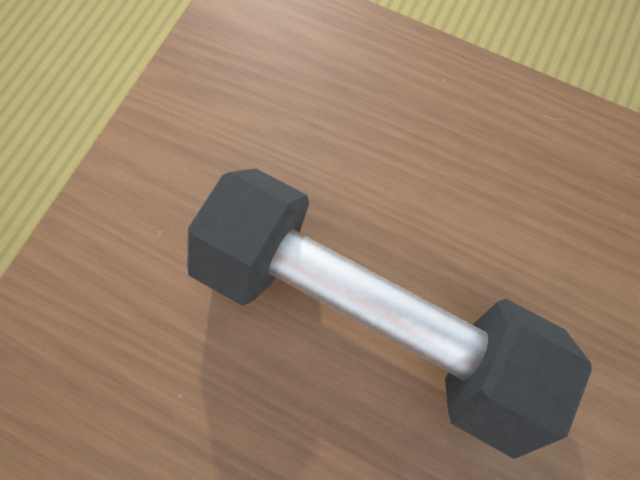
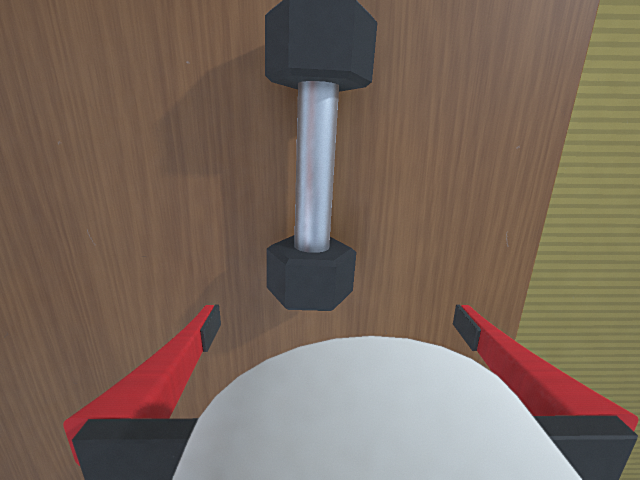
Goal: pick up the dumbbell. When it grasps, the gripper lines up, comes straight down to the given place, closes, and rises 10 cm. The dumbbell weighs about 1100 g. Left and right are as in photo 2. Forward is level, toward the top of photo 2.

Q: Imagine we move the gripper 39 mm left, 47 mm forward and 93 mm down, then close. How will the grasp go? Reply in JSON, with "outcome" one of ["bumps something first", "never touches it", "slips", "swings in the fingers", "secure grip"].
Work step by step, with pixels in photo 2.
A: Open fingertips: (193, 172) and (342, 173)
Their height above the table: 22 mm
Way in: clear.
The fingers overlap it by 16 mm from their tips.
Width at the pads: 23 mm
Once gripped, the pads press on it head-on.
Weight: about 1100 g
Center of mass: (314, 172), 1 mm horizontally from the middle of where it's gripped
The pads can hold that.
Answer: {"outcome": "secure grip"}

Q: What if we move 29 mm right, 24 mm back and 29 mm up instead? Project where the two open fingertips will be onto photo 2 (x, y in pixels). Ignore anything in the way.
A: (286, 420) and (560, 418)

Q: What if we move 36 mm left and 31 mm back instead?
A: (145, 376) and (363, 375)

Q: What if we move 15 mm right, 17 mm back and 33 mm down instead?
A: (270, 308) and (451, 308)

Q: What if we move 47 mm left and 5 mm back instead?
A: (106, 325) and (340, 325)

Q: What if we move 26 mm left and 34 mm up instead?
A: (99, 377) and (416, 376)

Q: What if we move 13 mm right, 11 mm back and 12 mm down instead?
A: (259, 321) and (467, 321)

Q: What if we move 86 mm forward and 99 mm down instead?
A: (252, 108) and (404, 110)

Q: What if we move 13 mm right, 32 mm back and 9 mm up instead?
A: (253, 392) and (482, 391)
